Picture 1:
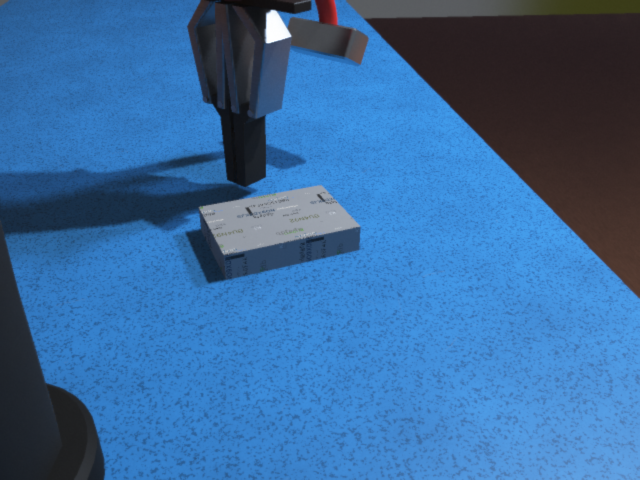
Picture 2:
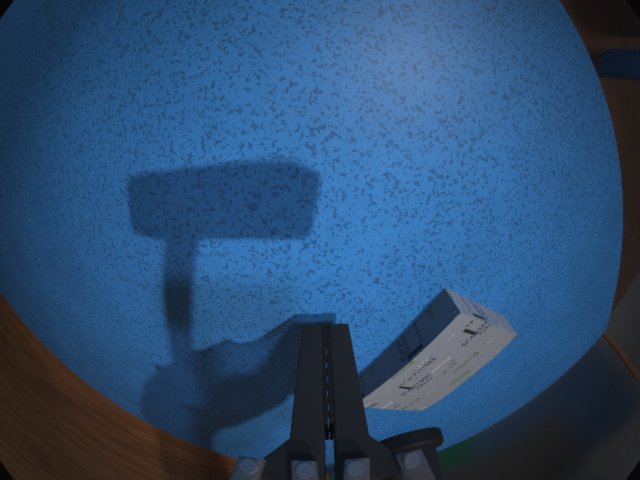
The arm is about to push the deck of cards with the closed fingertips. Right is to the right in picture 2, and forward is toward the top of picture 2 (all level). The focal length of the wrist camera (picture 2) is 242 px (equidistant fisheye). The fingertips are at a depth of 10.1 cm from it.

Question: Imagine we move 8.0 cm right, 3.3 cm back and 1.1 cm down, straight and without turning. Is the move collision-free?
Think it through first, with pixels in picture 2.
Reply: Path of the gripper's tip: [325, 340] to [450, 350]
Height above the table: 1.1 cm to 0.0 cm
After 3.0 cm, a finger hits the deck of cards at [398, 372].
Answer: No.

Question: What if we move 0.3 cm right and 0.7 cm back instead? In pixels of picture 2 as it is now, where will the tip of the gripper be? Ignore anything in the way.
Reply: [331, 350]

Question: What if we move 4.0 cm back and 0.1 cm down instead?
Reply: [324, 382]
